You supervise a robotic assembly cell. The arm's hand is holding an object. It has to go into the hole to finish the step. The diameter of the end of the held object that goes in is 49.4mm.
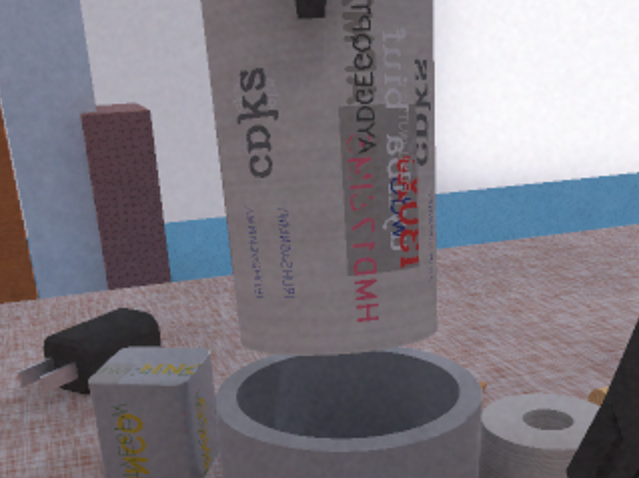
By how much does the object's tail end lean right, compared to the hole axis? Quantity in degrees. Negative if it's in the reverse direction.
-2

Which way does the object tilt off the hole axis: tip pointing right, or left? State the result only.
right

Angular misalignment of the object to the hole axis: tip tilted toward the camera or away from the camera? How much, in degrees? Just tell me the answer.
toward, 9°

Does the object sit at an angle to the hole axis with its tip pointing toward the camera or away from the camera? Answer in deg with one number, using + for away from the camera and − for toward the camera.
-9
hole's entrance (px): x=347, y=388
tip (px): x=338, y=333
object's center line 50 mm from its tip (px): x=324, y=123
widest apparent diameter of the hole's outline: 224 px
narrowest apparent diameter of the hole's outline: 88 px
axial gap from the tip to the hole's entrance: 15.5 mm
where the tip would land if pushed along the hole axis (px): x=340, y=390
